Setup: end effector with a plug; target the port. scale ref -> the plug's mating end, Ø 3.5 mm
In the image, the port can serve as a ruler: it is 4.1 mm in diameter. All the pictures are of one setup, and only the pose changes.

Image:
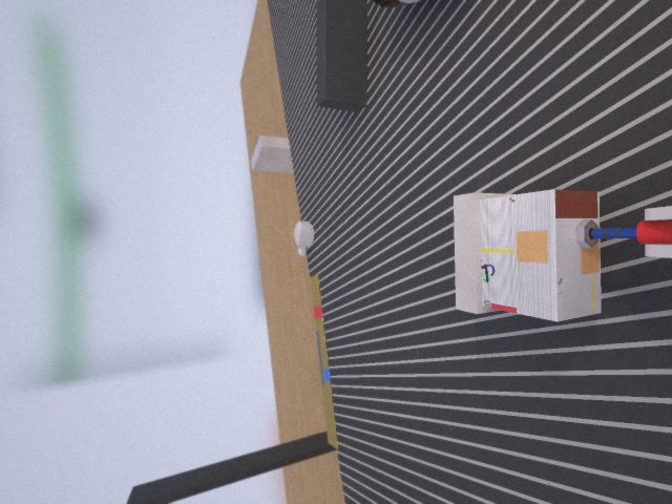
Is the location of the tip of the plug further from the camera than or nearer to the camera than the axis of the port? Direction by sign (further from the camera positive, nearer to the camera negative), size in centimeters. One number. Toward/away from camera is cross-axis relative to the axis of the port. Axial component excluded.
0.00
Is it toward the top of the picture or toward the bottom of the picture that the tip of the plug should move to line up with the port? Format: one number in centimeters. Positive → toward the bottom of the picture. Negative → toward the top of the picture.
0.00
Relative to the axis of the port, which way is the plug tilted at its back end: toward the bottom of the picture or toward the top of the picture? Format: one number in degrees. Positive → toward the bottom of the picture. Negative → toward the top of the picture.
0
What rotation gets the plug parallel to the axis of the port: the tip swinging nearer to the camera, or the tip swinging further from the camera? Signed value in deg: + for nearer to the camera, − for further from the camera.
0
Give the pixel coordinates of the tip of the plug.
(592, 233)
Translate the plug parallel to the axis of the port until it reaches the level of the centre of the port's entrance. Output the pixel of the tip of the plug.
(591, 233)
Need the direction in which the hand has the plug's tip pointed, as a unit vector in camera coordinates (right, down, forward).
[-0.42, 0.00, 0.91]

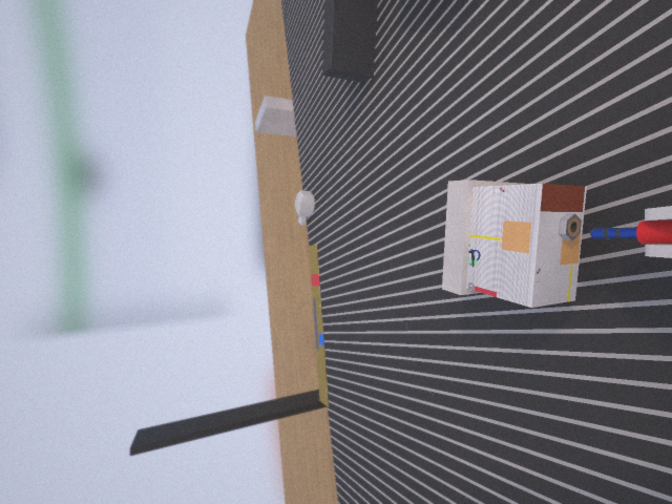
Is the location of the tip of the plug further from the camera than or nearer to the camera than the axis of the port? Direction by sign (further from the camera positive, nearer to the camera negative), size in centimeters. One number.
-0.07
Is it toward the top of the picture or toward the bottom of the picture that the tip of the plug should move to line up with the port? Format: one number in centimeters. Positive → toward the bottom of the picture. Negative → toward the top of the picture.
-0.18
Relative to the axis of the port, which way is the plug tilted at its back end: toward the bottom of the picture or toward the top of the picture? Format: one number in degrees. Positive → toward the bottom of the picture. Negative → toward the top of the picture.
-6
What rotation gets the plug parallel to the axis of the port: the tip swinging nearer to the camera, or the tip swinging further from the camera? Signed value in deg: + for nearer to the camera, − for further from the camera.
0
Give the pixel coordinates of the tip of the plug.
(592, 233)
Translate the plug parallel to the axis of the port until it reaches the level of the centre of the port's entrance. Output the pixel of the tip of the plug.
(571, 232)
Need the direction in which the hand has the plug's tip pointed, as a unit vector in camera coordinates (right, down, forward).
[-0.42, 0.00, 0.91]

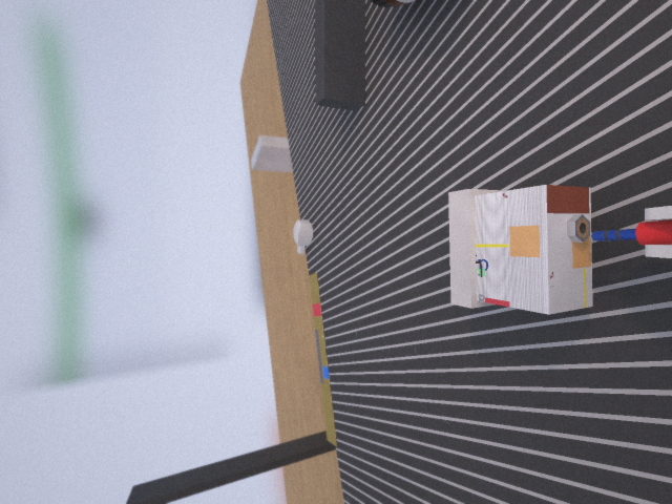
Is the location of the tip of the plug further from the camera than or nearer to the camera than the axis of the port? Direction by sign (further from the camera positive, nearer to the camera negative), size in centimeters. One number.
0.10
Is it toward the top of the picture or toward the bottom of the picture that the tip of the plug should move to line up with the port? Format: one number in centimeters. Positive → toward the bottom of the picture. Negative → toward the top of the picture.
-0.29
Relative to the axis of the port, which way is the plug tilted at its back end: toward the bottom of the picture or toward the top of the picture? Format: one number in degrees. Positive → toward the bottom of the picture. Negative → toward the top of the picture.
-2
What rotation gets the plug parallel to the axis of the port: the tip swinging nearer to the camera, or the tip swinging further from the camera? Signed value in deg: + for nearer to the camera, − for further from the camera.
3
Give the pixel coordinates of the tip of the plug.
(593, 236)
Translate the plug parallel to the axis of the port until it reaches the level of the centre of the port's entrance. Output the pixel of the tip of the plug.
(584, 236)
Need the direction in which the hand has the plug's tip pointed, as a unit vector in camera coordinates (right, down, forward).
[-0.37, 0.04, 0.93]
